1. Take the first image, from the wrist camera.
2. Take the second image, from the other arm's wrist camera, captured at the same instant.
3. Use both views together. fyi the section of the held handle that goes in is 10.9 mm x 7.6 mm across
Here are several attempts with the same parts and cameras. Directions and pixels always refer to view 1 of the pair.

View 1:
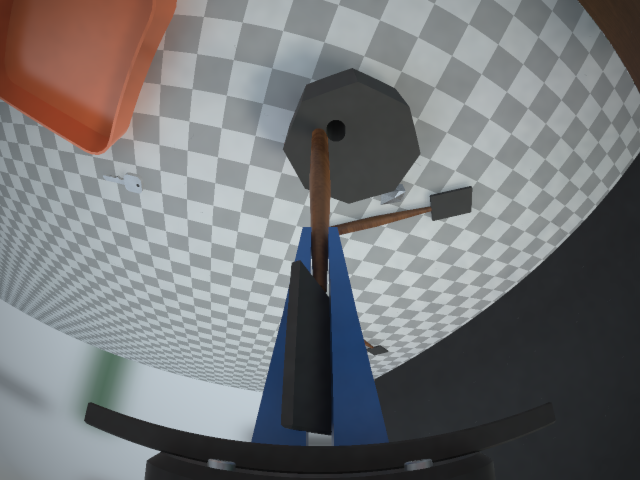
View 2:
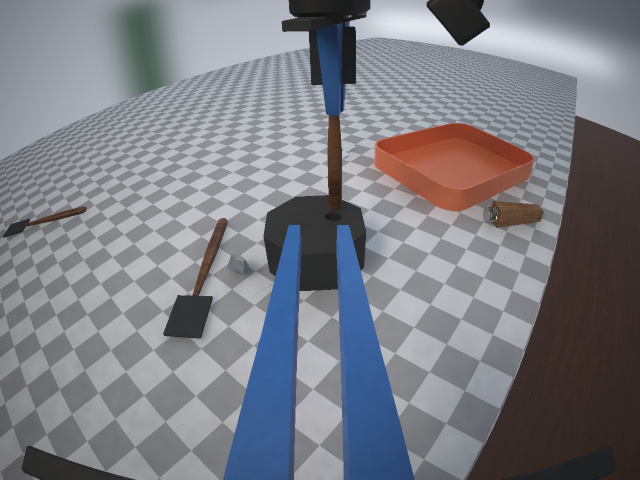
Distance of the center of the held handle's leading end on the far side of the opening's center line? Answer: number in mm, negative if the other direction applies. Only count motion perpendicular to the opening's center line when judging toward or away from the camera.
+1
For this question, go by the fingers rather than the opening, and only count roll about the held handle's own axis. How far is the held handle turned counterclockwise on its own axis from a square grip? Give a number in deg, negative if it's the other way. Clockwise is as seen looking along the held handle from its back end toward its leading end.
+24
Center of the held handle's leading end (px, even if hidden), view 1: (320, 133)
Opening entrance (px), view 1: (336, 130)
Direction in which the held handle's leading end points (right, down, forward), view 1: [0.00, -0.72, 0.69]

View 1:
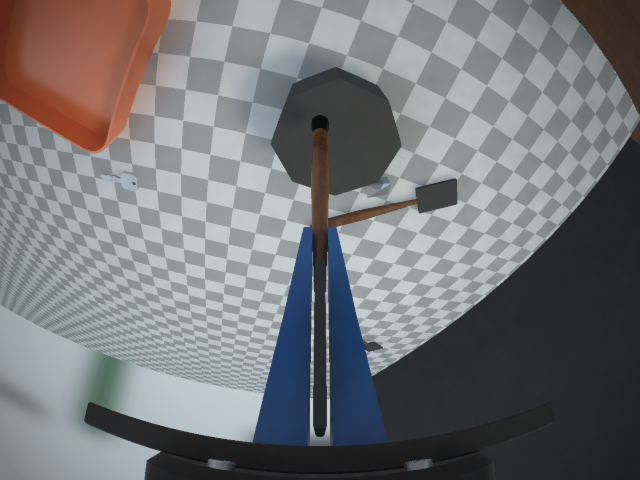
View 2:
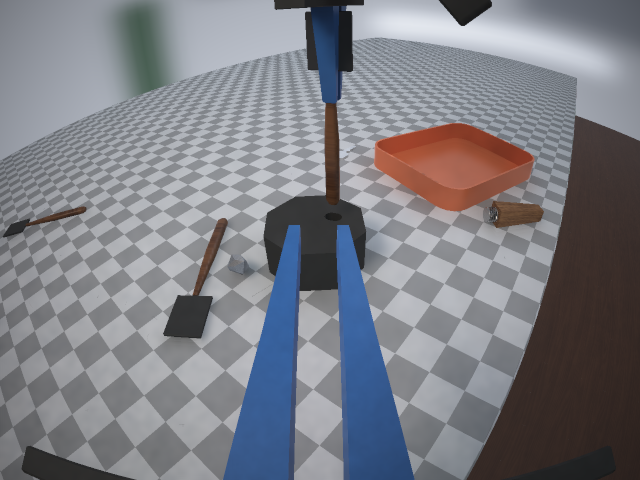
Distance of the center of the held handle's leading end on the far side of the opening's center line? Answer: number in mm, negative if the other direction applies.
0
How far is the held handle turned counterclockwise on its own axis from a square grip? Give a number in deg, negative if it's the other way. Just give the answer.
0
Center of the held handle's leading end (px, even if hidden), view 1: (319, 133)
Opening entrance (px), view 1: (319, 125)
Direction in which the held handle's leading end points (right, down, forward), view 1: [0.00, -0.72, 0.69]

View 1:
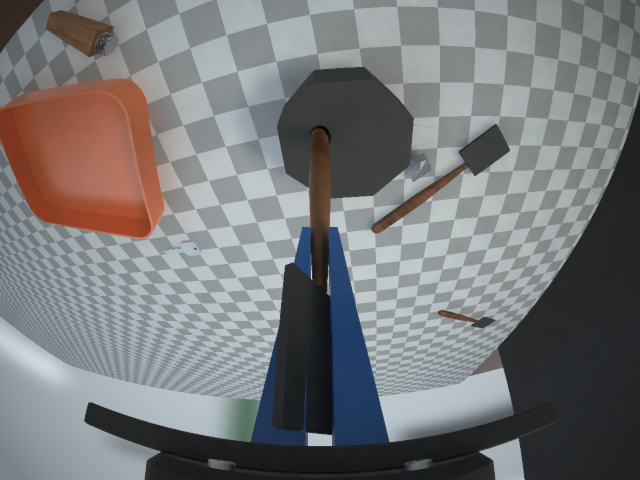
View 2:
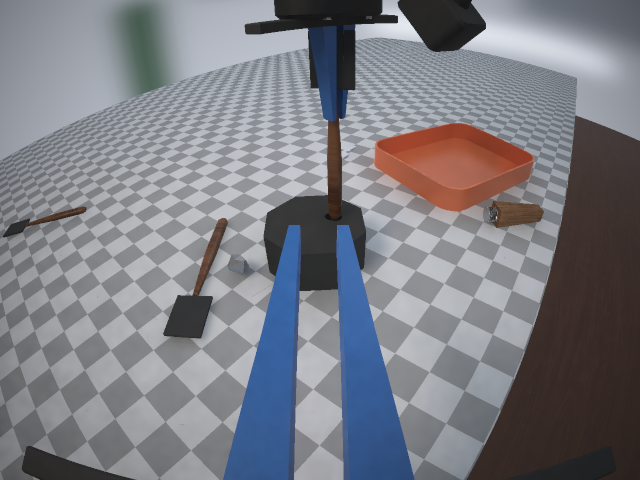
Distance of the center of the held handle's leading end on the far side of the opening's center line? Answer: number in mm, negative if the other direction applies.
-2
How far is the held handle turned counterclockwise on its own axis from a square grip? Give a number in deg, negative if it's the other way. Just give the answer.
+32
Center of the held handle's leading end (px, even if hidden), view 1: (320, 133)
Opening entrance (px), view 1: (321, 136)
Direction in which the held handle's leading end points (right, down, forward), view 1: [0.00, -0.72, 0.69]

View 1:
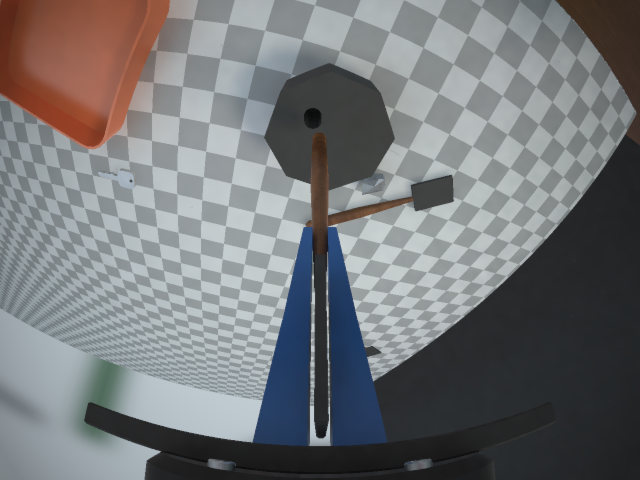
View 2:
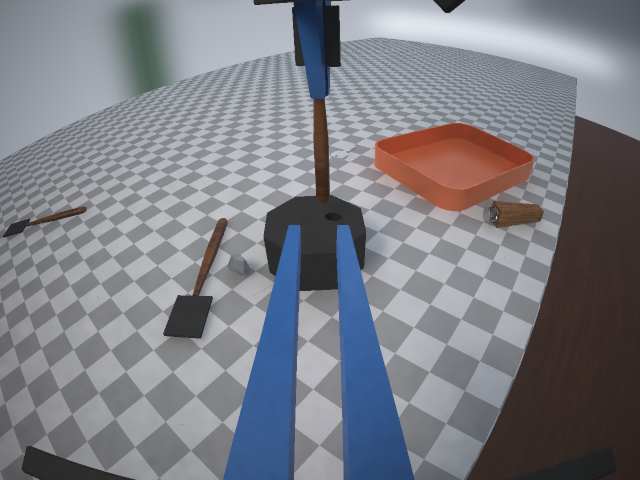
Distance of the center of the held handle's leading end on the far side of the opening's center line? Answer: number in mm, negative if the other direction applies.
+6
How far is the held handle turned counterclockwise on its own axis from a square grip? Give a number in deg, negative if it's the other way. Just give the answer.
0
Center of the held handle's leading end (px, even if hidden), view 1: (319, 138)
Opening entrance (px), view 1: (312, 118)
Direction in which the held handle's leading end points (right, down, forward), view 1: [0.00, -0.70, 0.72]

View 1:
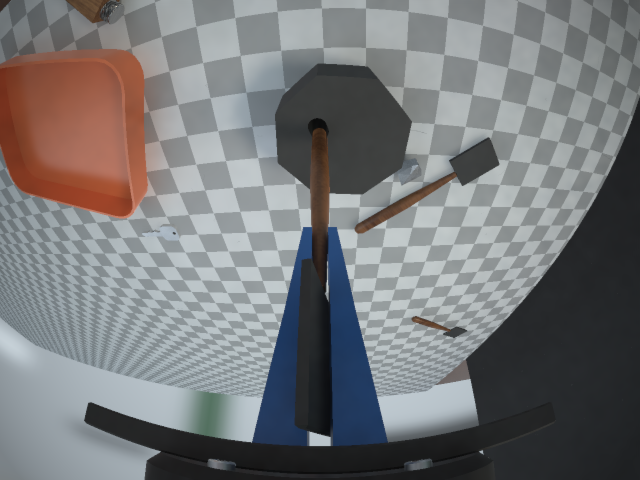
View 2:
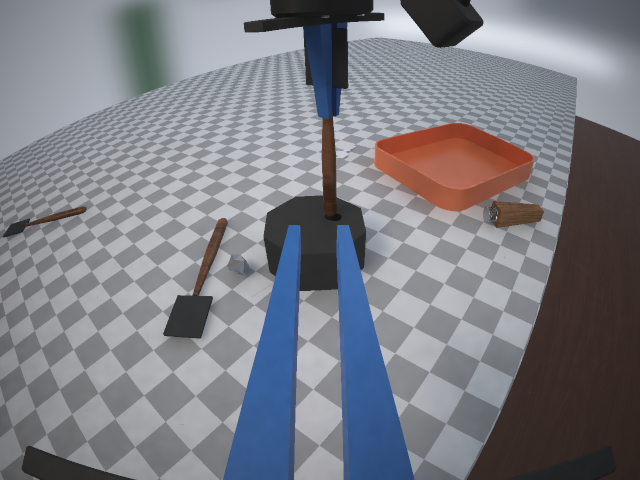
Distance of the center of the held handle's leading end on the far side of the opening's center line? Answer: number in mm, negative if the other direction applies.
+2
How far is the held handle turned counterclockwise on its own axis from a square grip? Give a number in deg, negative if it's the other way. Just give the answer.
+13
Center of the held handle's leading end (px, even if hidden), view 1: (319, 133)
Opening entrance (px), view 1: (318, 129)
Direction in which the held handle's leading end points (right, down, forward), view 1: [0.00, -0.72, 0.69]

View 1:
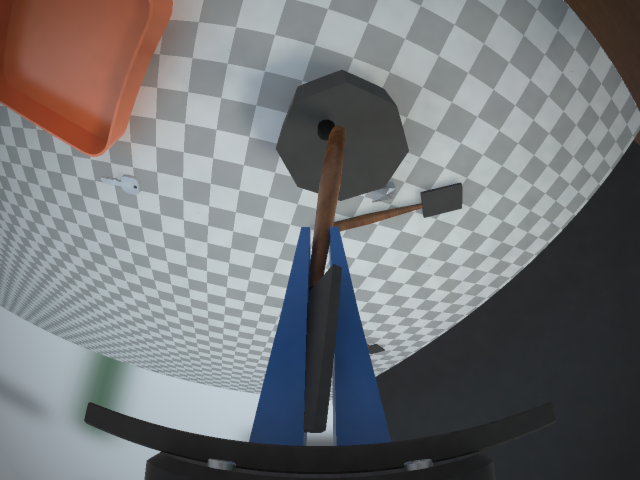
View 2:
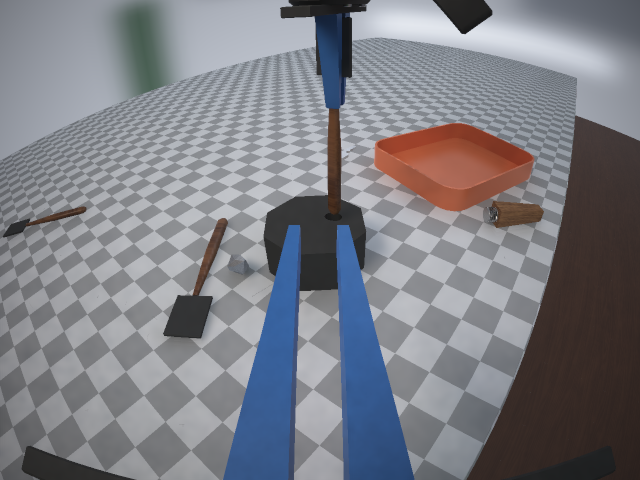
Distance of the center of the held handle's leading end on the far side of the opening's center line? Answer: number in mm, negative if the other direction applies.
-2
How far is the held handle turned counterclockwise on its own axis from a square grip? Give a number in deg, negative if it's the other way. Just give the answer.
-24
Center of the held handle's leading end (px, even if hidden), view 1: (337, 131)
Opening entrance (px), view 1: (326, 130)
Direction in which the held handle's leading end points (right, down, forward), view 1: [0.11, -0.74, 0.67]
